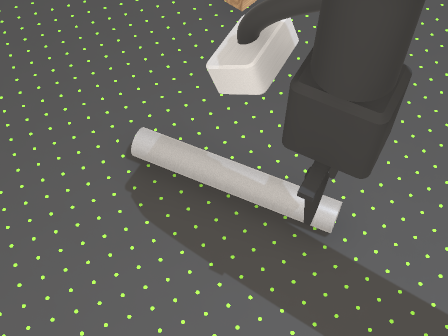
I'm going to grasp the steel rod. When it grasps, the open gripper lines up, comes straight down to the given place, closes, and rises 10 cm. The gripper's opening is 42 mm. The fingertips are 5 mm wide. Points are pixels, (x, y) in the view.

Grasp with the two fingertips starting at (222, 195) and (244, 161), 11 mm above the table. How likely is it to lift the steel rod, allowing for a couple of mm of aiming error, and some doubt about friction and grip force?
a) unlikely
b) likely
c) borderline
b
